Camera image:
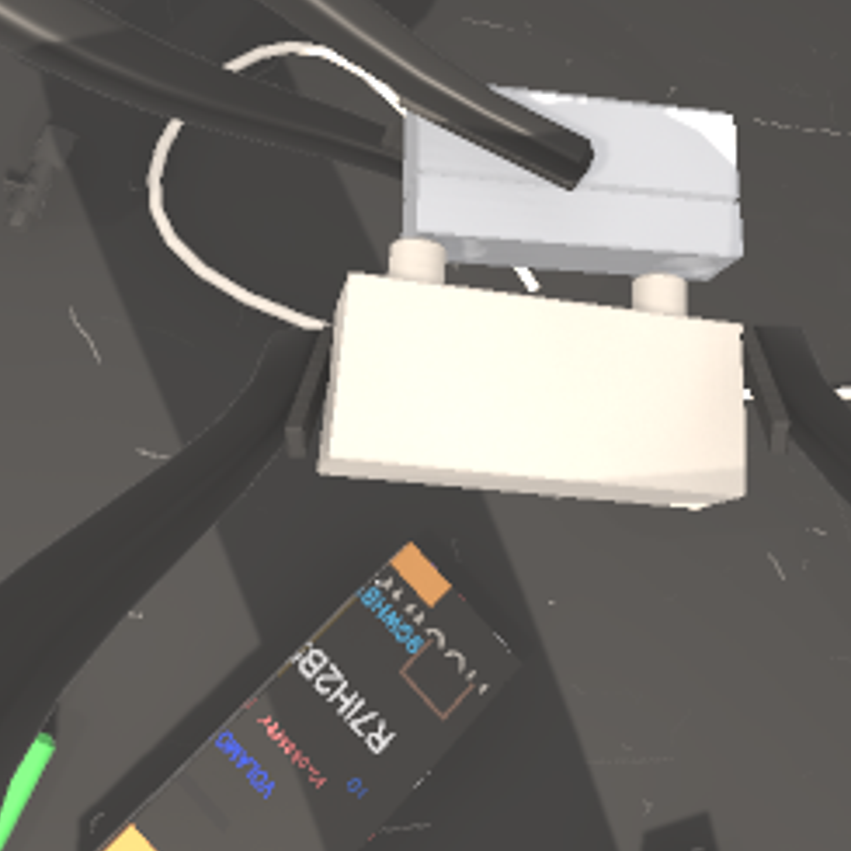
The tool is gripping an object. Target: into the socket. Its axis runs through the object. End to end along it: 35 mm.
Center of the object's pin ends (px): [542, 263]
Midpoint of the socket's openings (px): [573, 258]
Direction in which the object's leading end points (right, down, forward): [0.05, -0.94, 0.33]
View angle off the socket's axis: 72.1 degrees
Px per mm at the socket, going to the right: 6.2
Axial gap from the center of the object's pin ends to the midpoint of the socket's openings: 1.8 mm
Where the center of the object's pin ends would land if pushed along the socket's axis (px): [542, 252]
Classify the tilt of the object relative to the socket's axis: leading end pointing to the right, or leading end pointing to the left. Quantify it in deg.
3.9 degrees right
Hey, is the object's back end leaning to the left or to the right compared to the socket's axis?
Left
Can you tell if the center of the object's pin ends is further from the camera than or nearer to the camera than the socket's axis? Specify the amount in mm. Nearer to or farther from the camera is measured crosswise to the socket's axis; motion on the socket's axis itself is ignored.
3.4 mm nearer
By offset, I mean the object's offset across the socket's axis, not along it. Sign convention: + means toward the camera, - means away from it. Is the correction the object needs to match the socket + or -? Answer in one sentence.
The correction is -.
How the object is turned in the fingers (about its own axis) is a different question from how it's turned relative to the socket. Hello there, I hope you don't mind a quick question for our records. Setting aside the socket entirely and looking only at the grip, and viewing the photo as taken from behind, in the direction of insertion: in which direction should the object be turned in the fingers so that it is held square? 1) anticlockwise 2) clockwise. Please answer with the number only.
1
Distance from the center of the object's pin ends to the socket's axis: 6.0 mm
